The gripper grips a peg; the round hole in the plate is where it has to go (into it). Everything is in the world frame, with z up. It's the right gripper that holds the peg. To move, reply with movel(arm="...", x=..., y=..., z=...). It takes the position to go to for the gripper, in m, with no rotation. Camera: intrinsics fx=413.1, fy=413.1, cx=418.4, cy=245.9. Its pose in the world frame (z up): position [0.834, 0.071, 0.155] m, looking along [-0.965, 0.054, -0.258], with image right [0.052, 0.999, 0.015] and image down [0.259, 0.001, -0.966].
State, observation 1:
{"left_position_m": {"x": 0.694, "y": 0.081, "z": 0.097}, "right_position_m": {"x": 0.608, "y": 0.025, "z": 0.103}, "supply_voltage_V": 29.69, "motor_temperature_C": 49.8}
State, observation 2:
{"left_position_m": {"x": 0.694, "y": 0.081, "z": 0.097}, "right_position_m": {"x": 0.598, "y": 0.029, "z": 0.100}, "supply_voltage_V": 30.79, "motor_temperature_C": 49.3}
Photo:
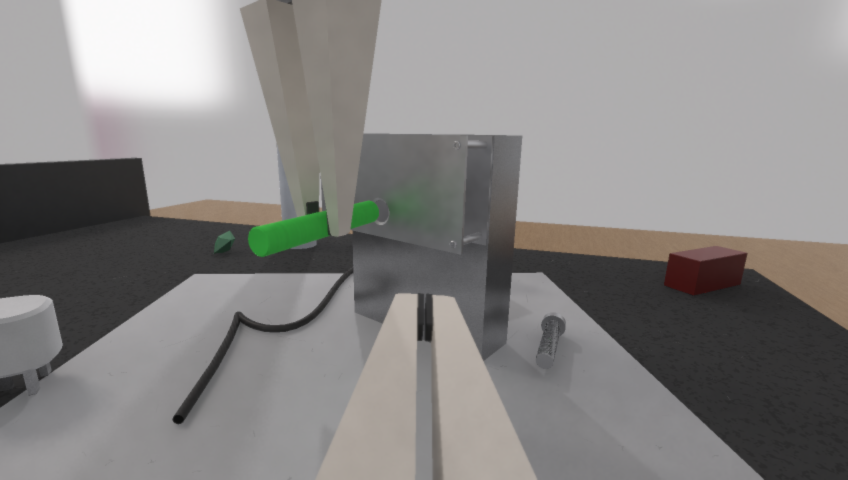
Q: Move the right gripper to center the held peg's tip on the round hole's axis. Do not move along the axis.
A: movel(arm="right", x=0.599, y=0.030, z=0.099)
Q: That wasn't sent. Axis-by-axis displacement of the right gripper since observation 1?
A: {"x": -0.010, "y": 0.004, "z": -0.003}
